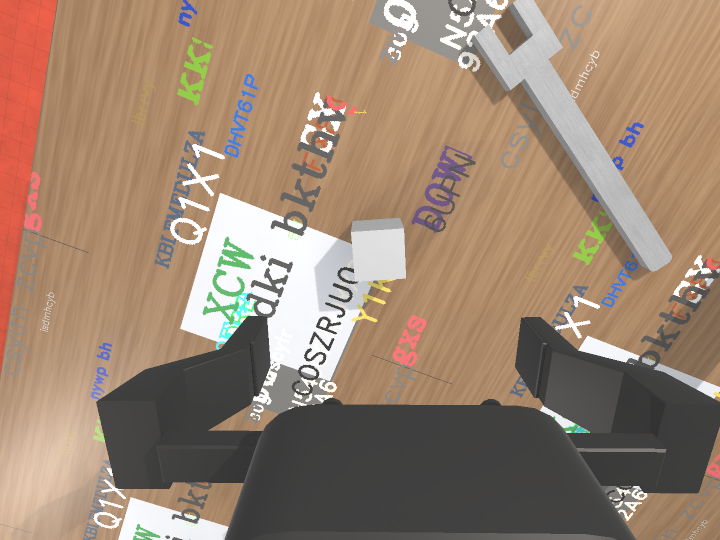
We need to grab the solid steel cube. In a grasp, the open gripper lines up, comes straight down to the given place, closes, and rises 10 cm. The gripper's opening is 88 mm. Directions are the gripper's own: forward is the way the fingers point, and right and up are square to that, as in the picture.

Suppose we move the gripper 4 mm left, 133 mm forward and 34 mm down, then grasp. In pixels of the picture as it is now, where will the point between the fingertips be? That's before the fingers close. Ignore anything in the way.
[373, 293]

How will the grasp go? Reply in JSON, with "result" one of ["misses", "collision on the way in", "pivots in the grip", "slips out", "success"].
{"result": "misses"}

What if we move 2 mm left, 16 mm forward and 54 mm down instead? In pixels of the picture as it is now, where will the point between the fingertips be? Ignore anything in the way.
[382, 437]

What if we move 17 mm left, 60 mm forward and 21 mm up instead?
[349, 241]
